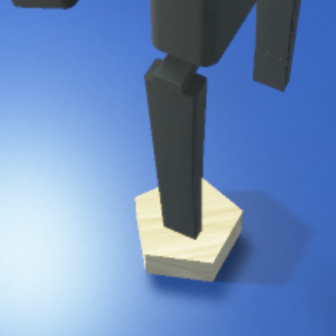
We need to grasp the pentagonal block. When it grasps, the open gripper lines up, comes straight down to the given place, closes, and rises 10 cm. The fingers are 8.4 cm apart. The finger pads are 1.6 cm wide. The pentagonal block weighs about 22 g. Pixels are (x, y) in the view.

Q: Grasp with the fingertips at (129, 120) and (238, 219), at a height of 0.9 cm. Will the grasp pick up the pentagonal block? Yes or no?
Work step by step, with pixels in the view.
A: Way in: a finger hits the pentagonal block at (239, 208).
Answer: No
